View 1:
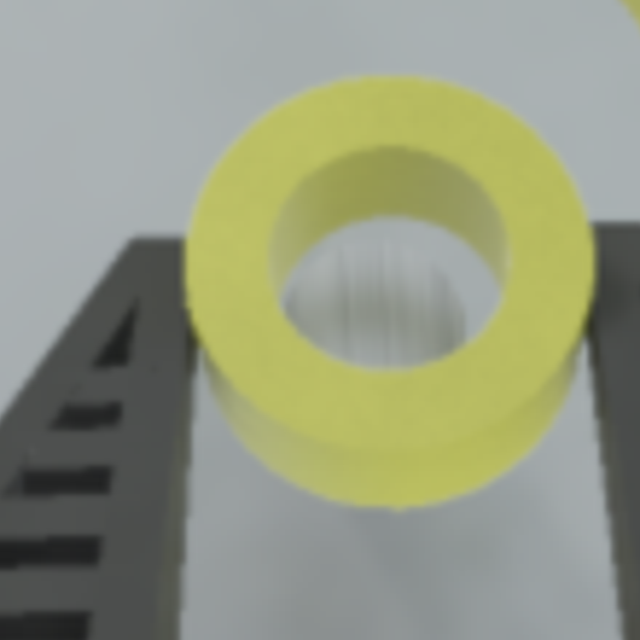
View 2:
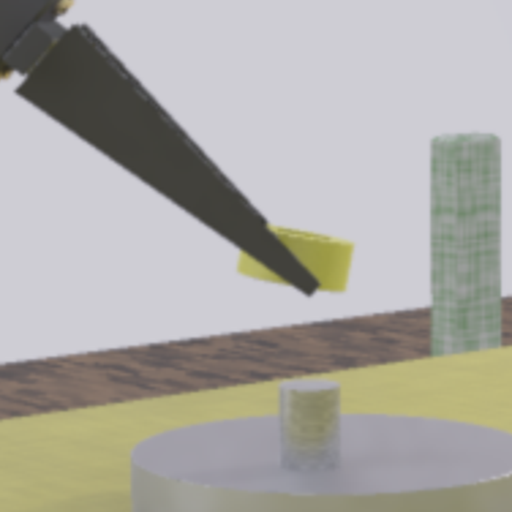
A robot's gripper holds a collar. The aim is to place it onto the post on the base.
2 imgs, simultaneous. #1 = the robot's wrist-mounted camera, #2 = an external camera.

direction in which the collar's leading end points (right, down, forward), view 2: [-0.17, 0.98, 0.09]
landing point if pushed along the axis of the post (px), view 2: [292, 385]
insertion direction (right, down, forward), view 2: [0.03, 0.99, 0.12]

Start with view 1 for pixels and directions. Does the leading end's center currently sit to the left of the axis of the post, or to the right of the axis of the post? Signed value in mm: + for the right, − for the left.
0
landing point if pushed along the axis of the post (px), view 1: [377, 383]

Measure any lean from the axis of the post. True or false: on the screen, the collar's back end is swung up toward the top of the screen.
True

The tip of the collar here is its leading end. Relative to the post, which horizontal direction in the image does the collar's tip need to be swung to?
Left
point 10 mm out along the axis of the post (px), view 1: [379, 306]
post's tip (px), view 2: [309, 385]
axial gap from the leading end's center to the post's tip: 24 mm
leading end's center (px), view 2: [290, 281]
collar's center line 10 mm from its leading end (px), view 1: [389, 264]
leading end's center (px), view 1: [391, 322]

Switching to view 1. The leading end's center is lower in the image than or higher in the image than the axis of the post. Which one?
lower

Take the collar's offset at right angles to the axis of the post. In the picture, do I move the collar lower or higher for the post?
Move it higher in the picture.
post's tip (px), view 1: [374, 331]
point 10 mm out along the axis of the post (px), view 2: [308, 342]
